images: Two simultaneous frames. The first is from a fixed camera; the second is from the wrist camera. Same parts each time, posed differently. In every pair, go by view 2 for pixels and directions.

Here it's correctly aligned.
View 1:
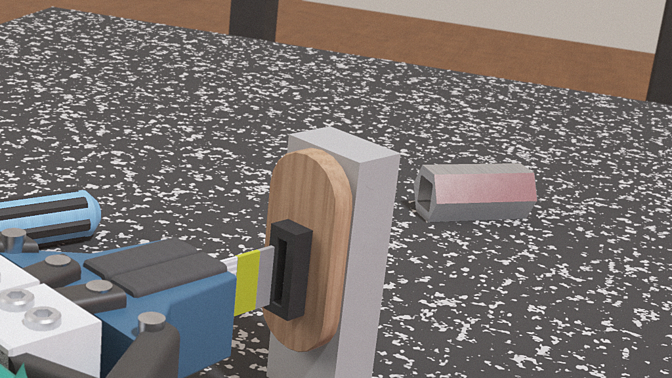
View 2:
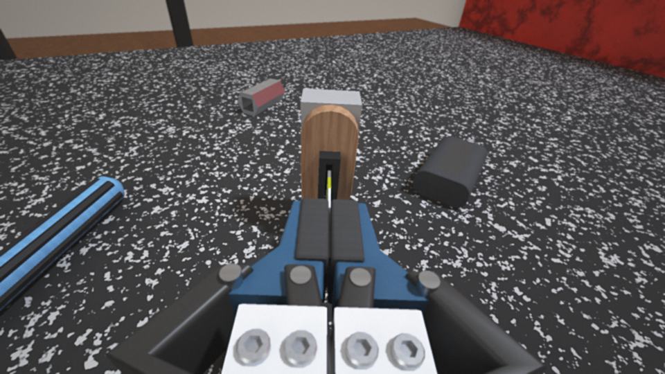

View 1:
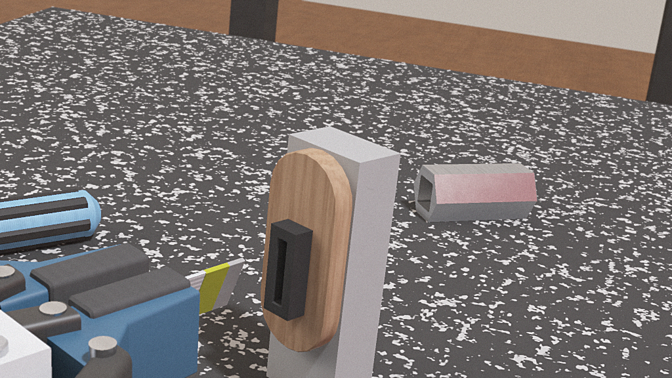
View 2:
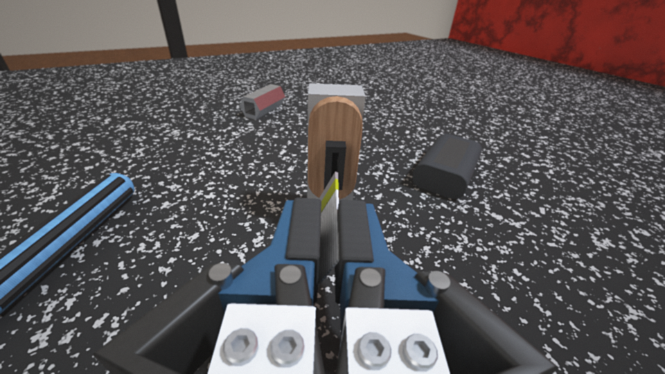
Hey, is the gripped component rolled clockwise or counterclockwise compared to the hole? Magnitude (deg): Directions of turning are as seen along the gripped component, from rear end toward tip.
clockwise, 22.9°
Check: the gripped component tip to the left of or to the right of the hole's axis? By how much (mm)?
left, 2.6 mm
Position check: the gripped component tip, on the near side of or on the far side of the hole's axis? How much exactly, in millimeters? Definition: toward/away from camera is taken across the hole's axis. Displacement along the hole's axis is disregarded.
far side, 0.3 mm
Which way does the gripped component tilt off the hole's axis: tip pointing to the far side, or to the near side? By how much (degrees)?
near side, 2.3°

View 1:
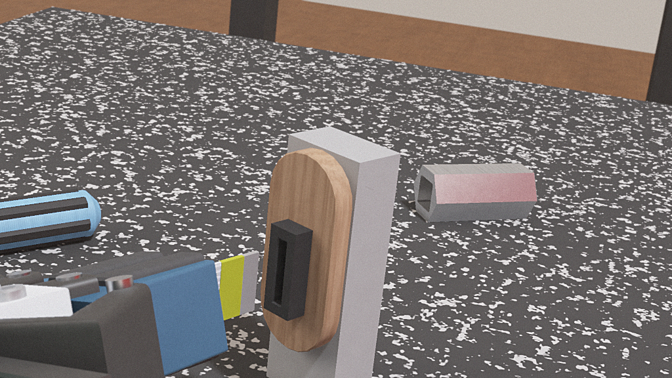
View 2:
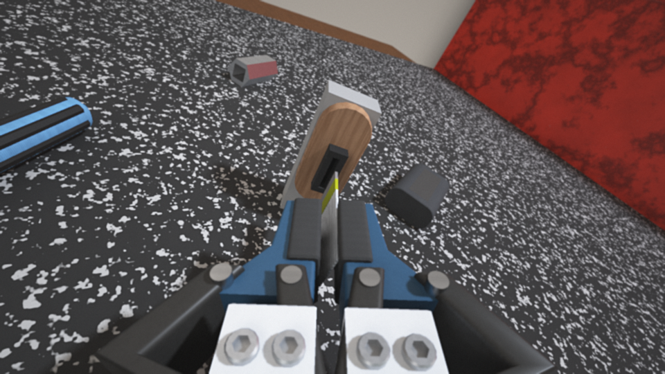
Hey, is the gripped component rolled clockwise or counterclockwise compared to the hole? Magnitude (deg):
0.0°
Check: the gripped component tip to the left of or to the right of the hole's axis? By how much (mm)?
right, 0.2 mm
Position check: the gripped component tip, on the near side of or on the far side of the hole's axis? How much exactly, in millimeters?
far side, 0.1 mm
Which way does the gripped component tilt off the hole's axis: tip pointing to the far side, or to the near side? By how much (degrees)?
0.0°

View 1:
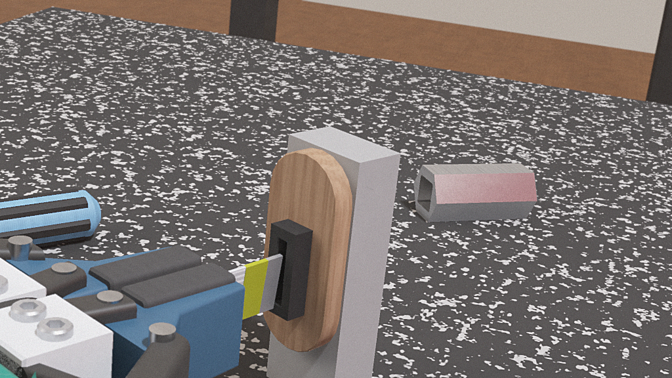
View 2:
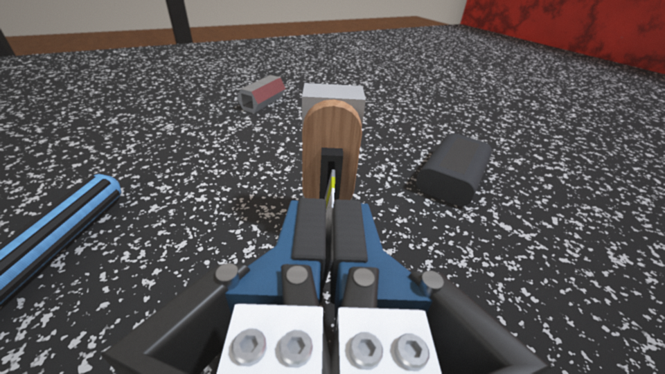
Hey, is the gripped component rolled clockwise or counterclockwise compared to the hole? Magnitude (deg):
clockwise, 8.1°
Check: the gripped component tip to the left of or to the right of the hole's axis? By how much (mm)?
left, 0.3 mm
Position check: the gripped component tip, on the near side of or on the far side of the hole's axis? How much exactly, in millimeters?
far side, 2.1 mm
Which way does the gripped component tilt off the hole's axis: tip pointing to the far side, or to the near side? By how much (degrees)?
near side, 1.8°

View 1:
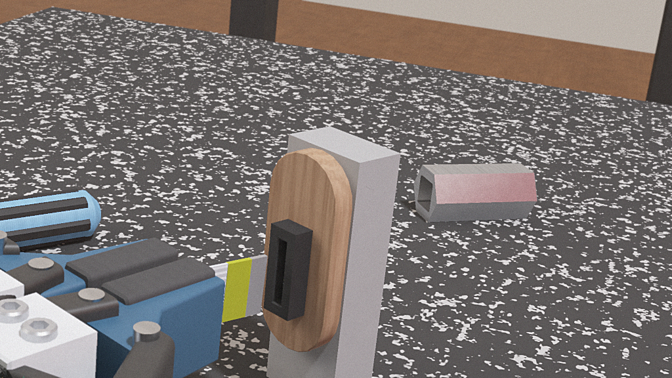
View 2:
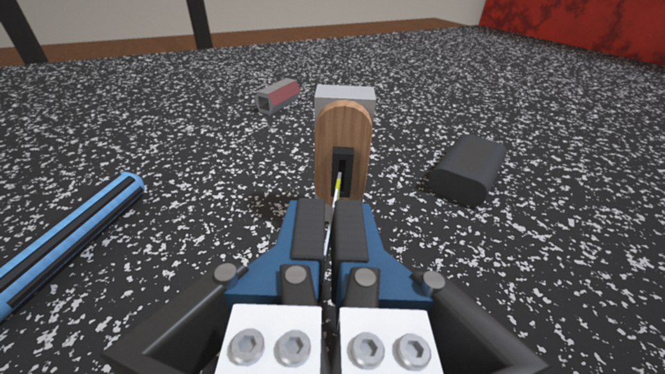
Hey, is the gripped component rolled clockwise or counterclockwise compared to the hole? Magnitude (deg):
clockwise, 1.4°
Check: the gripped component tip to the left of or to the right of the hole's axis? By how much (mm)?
left, 1.0 mm
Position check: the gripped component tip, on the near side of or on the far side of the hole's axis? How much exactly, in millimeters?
far side, 2.1 mm
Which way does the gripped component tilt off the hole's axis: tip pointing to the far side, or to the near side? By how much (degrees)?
far side, 1.5°
